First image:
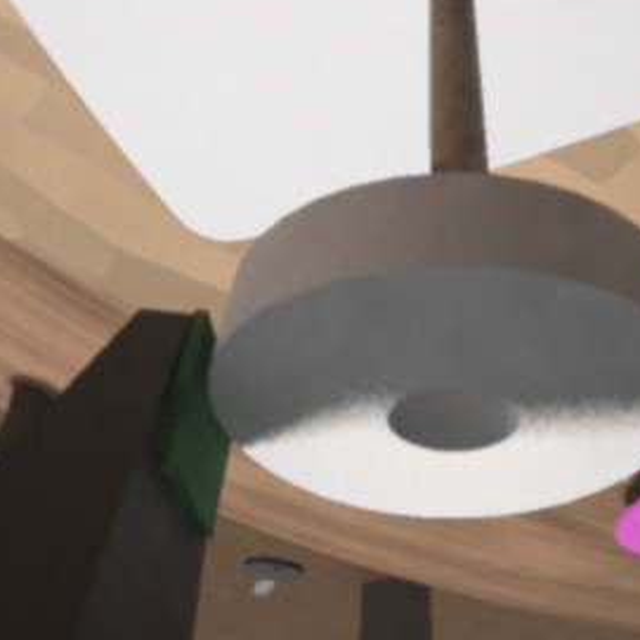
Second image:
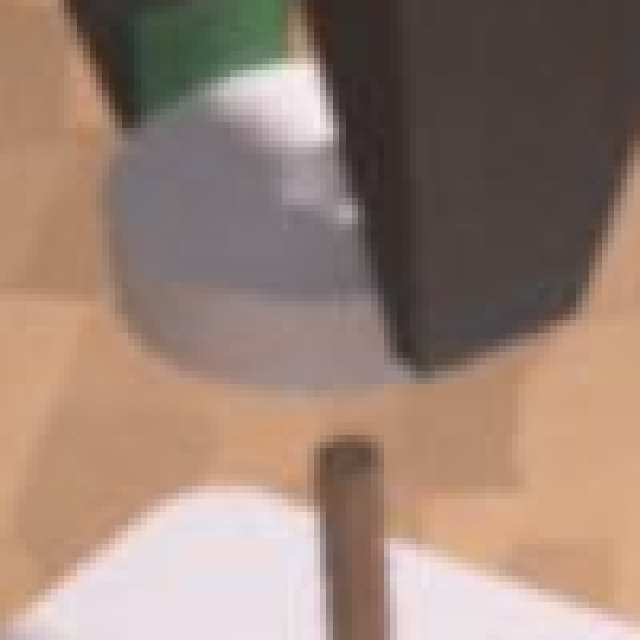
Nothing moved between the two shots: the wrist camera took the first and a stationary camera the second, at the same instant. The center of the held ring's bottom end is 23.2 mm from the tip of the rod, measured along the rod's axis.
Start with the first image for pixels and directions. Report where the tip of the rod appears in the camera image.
(459, 176)

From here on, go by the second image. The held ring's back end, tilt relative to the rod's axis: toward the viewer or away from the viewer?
Toward

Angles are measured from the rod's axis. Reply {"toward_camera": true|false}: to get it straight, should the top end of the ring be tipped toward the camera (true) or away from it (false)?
{"toward_camera": false}

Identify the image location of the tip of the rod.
(347, 454)

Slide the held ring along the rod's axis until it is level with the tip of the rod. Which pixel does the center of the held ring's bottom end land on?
(353, 459)

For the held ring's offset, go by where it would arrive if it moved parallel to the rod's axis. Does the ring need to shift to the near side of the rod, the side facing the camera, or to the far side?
far

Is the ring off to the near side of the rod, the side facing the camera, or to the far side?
near

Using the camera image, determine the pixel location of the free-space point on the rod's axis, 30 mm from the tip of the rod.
(329, 203)

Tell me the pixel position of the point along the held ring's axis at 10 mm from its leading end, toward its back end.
(332, 182)

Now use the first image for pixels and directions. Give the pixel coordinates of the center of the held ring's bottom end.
(454, 331)

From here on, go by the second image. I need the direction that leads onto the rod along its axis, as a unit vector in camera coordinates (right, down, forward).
[0.05, 0.84, 0.53]

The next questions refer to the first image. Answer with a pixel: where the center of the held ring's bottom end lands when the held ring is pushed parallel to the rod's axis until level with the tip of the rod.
(449, 177)

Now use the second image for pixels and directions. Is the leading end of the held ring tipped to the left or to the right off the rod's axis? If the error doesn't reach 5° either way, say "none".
none

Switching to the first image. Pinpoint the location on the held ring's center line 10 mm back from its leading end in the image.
(454, 412)

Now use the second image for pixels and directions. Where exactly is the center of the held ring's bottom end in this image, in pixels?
(340, 267)

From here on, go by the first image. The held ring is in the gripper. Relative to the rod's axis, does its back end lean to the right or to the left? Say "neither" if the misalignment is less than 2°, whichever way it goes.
neither
